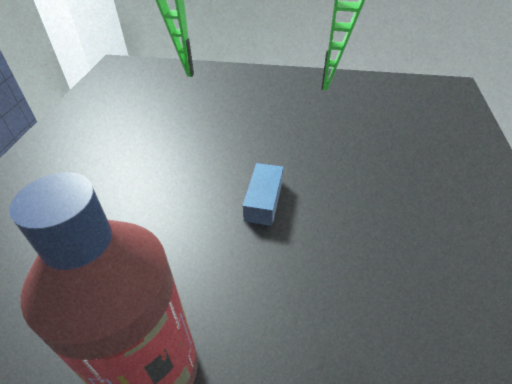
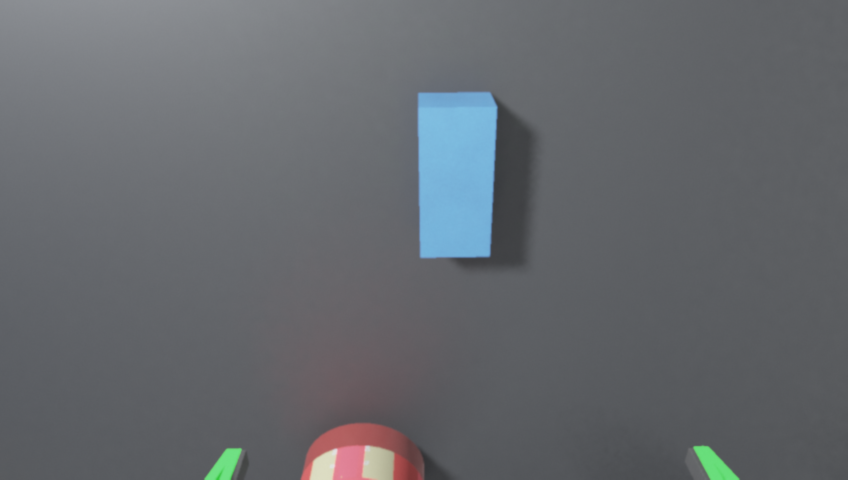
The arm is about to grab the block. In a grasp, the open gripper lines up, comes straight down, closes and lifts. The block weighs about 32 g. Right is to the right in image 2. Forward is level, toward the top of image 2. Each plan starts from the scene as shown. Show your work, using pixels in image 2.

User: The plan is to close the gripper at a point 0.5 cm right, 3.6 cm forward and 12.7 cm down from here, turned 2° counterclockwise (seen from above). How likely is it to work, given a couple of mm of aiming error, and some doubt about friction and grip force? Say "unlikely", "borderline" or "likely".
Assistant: Open fingertips: [337, 124] and [581, 116]
Their height above the table: 0.8 cm
Way in: clear.
The fingers overlap it by 1.4 cm from their tips.
Width at the pads: 2.6 cm
Once gripped, the pads press on it head-on.
Weight: about 32 g
Center of mass: [454, 176], 2.1 cm horizontally from the middle of where it's gripped
The pads can hold that.
Answer: likely

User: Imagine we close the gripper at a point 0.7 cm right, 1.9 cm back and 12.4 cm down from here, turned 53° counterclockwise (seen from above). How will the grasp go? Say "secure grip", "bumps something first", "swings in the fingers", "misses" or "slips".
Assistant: Open fingertips: [396, 325] and [535, 169]
Their height above the table: 1.1 cm
Way in: clear.
The fingers overlap it by 1.1 cm from their tips.
They meet a corner or a slope.
That's too steep for friction to hold.
Answer: slips

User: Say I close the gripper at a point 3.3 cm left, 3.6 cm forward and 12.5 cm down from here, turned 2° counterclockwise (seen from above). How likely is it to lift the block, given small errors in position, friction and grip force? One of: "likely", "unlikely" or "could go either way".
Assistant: Open fingertips: [233, 126] and [479, 116]
Their height above the table: 1.0 cm
Way in: a finger hits the block at [485, 120].
Answer: unlikely

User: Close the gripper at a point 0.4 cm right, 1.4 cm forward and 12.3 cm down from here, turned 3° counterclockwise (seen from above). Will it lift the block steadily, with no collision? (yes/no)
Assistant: Open fingertips: [337, 186] and [575, 172]
Their height above the table: 1.2 cm
Way in: clear.
The fingers overlap it by 1.0 cm from their tips.
Width at the pads: 2.6 cm
Once gripped, the pads press on it head-on.
Weight: about 32 g
Center of mass: [454, 176], 0.1 cm horizontally from the middle of where it's gripped
The pads can hold that.
Answer: yes

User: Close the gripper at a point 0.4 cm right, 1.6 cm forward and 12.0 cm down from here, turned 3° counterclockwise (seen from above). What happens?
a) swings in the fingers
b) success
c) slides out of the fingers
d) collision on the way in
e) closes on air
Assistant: Open fingertips: [335, 182] and [577, 169]
Their height above the table: 1.5 cm
Way in: clear.
The fingers overlap it by 0.7 cm from their tips.
Width at the pads: 2.7 cm
Once gripped, the pads press on it head-on.
Weight: about 32 g
Center of mass: [454, 176], 0.2 cm horizontally from the middle of where it's gripped
The pads can hold that.
Answer: b

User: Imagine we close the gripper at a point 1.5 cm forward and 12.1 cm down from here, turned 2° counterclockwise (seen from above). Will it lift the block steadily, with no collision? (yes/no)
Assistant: Open fingertips: [324, 181] and [564, 172]
Their height above the table: 1.4 cm
Way in: clear.
The fingers overlap it by 0.8 cm from their tips.
Width at the pads: 2.6 cm
Once gripped, the pads press on it head-on.
Weight: about 32 g
Center of mass: [454, 176], 0.1 cm horizontally from the middle of where it's gripped
The pads can hold that.
Answer: yes
